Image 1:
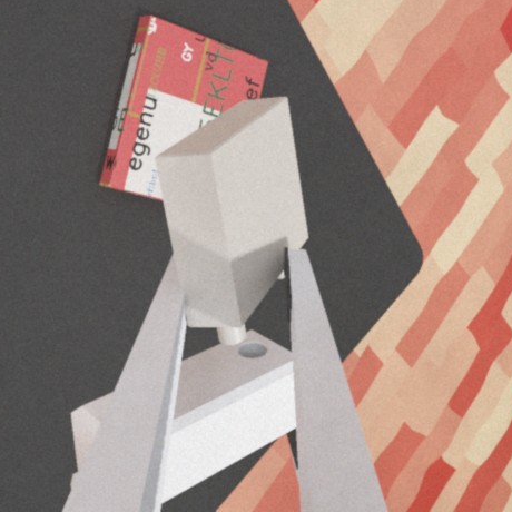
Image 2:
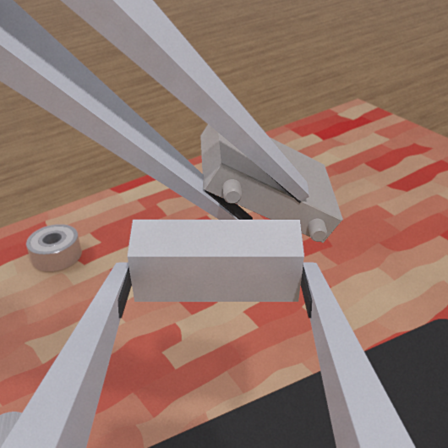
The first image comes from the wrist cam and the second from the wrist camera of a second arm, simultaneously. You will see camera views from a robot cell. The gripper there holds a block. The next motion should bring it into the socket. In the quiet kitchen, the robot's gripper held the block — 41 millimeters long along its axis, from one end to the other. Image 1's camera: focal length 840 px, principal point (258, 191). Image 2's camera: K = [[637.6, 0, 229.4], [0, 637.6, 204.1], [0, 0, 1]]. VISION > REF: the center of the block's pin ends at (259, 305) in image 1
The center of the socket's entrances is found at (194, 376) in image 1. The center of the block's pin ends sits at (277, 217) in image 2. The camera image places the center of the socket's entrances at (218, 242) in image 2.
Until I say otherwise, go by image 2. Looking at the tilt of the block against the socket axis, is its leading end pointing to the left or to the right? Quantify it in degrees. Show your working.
Leading end at (277, 217)
20 mm back along its center line: (270, 182)
If it were straight, that would be at (273, 175)
The difference has a component of 3.7 px to the left
At about 2.96 px/mm, that's 3.7 / 2.96 = 1.2 mm
Its tail end leans asin(1.2 / 20) = 3° that way, so its leading end points to the right
=> Right, 3°

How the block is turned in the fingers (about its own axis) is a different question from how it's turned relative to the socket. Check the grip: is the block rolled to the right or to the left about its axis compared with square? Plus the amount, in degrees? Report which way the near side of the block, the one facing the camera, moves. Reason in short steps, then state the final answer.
Across its leading end, its midline runs from (225, 193) to (326, 239)
Square in the fingers, that would run from (238, 179) to (312, 251)
So it's rolled about 19° to the left
=> Left, 19°

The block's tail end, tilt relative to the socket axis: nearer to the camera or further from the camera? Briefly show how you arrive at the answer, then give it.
Leading end at (277, 217)
20 mm back along its center line: (270, 182)
If it were straight, that would be at (273, 175)
The difference has a component of 5.9 px further from the camera
At about 2.23 px/mm, that's 5.9 / 2.23 = 2.6 mm
Its tail end leans asin(2.6 / 20) = 7° that way, so its leading end points nearer to the camera
=> Further

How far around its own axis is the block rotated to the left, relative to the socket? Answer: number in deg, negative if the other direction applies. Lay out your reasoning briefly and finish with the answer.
Across its leading end, its midline runs from (225, 193) to (326, 239)
Matched to the socket, that would run from (217, 219) to (337, 214)
So it's rolled about 31° to the right
=> -31

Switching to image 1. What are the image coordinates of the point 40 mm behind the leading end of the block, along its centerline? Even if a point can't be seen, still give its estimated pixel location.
(229, 129)

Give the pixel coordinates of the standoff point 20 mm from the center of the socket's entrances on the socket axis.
(188, 292)

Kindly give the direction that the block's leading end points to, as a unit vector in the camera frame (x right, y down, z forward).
[0.16, 0.95, 0.28]

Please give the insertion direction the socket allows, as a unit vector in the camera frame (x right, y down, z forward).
[0.03, 0.94, 0.35]

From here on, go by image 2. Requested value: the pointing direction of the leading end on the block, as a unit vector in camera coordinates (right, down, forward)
[0.06, 0.58, -0.81]

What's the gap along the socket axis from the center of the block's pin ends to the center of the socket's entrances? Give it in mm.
10.5 mm

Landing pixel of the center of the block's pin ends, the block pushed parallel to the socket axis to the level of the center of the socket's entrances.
(279, 241)

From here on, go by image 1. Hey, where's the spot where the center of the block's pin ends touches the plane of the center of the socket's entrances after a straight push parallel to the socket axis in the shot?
(260, 346)
